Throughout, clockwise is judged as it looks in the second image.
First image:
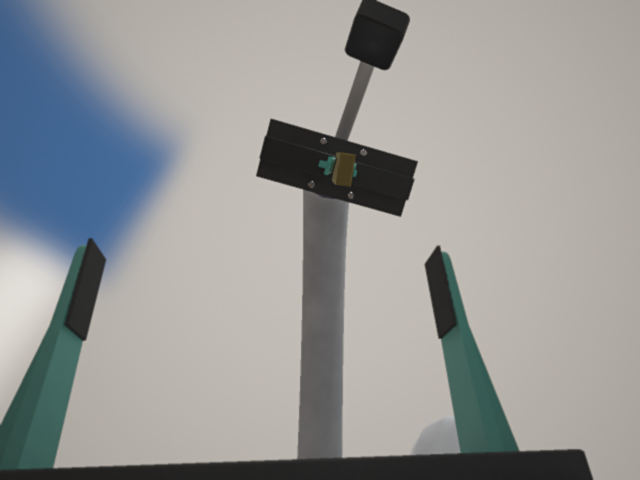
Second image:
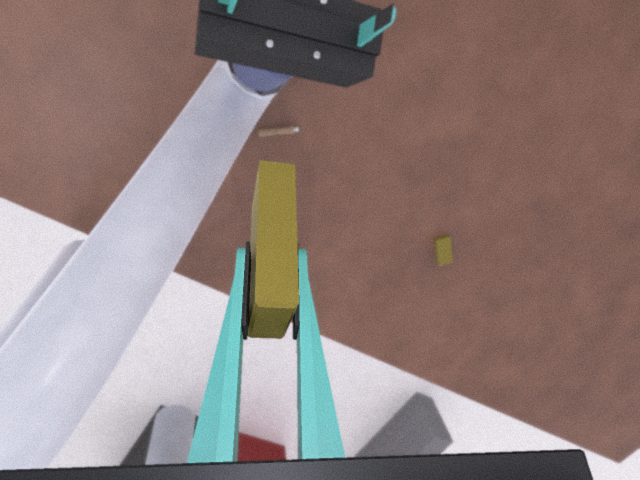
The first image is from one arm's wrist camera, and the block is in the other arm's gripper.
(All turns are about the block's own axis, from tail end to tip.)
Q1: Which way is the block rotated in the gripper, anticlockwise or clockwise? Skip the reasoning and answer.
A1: clockwise
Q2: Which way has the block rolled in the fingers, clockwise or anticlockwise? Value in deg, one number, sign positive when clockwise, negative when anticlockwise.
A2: 7
